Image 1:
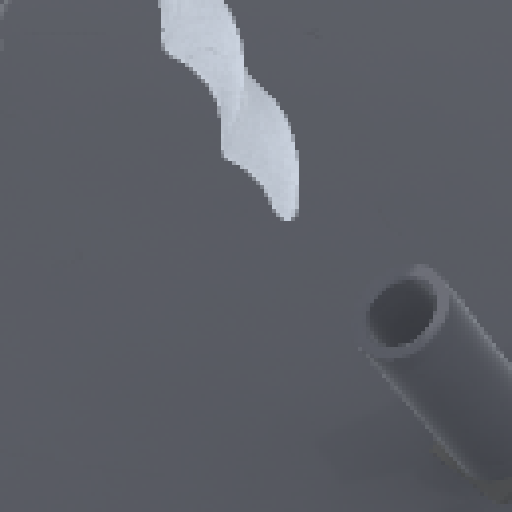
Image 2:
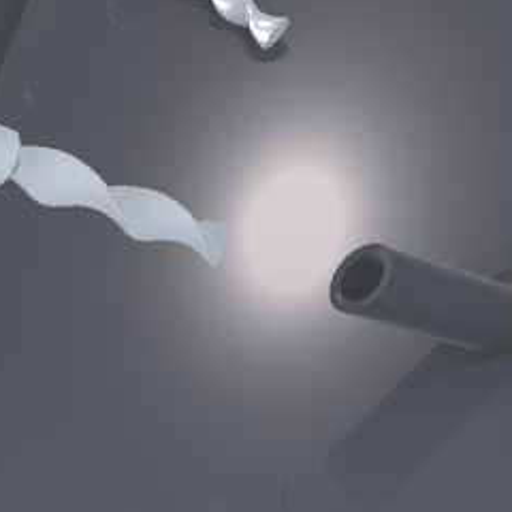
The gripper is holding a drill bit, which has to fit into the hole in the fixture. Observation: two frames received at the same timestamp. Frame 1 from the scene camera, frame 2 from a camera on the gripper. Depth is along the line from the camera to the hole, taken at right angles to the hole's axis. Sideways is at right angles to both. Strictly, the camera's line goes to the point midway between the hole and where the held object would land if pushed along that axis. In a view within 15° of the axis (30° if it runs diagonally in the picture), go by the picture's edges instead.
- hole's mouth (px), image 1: [400, 311]
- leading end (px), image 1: [283, 192]
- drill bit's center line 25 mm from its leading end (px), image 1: [199, 35]
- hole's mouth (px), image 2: [359, 278]
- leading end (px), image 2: [218, 244]
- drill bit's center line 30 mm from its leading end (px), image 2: [57, 180]
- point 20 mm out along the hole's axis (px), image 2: [258, 247]
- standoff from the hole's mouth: 2.6 cm
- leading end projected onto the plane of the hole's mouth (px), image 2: [351, 284]
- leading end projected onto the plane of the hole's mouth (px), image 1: [390, 322]

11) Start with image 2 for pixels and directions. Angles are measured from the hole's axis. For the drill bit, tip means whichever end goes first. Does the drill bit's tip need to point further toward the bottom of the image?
No

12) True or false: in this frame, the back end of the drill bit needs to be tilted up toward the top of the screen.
False

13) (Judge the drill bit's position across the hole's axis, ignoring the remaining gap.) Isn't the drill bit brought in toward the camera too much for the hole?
No

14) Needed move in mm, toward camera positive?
1 mm

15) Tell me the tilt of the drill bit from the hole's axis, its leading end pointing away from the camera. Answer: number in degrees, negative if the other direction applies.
+6

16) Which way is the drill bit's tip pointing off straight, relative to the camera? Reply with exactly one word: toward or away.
away
